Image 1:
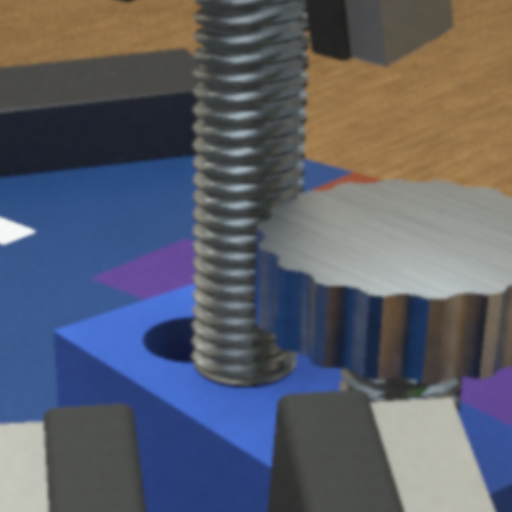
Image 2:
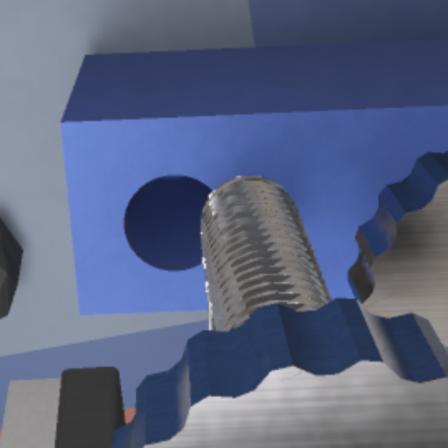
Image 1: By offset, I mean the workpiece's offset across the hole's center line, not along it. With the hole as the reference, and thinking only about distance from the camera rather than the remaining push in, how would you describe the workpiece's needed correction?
Further from the camera

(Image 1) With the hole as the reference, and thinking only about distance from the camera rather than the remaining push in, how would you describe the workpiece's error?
Closer to the camera than the target

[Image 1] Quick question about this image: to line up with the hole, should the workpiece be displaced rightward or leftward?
It should be displaced leftward.
